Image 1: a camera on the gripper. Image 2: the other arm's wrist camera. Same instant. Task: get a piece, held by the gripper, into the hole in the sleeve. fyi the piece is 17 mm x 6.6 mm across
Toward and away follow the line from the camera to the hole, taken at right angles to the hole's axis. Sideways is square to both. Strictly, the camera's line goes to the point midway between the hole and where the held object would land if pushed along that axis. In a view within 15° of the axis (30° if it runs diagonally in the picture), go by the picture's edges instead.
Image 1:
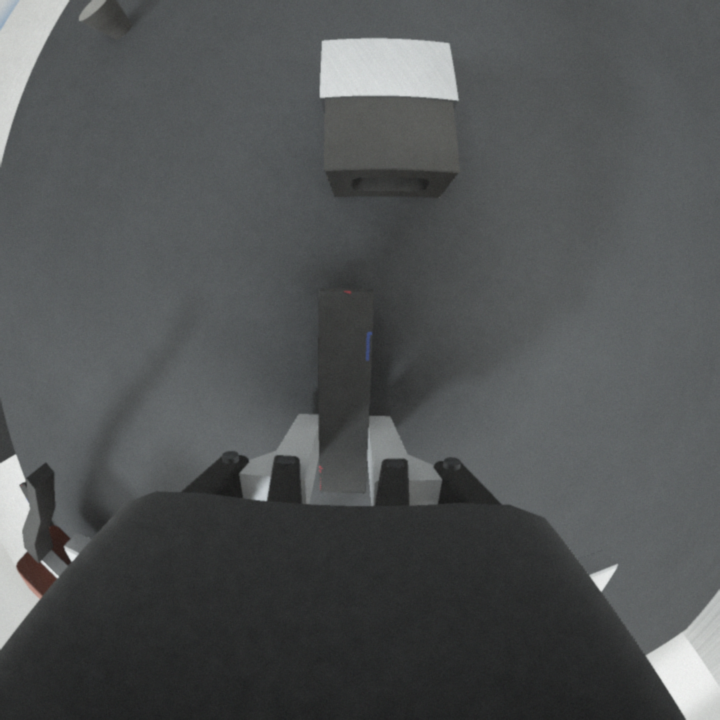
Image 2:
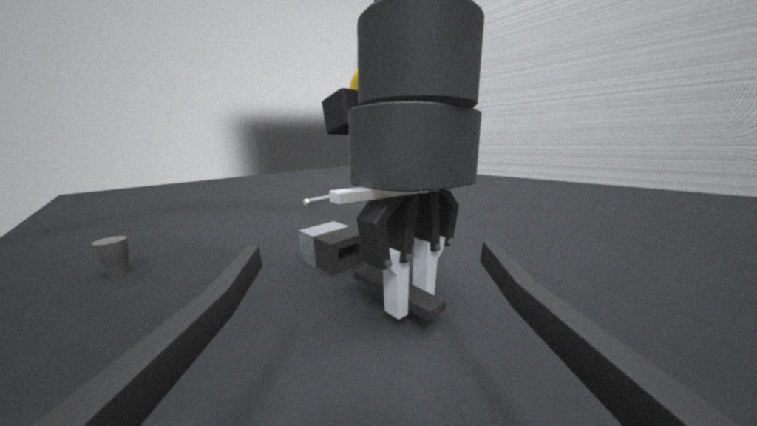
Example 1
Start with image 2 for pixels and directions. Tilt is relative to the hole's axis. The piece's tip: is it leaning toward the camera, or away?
away
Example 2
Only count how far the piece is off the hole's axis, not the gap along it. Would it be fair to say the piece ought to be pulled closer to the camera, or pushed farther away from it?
pushed
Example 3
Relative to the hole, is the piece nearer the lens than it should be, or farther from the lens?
Nearer
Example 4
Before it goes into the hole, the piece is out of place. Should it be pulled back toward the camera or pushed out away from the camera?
Pushed out
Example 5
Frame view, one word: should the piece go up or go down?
up
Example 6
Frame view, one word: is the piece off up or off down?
down
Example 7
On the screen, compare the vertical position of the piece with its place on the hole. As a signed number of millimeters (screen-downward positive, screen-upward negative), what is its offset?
+9.3 mm
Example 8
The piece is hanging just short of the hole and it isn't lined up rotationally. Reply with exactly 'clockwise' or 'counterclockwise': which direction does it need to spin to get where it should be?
counterclockwise
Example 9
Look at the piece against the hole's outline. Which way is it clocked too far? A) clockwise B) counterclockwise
A
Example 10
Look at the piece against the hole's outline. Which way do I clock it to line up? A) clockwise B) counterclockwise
B
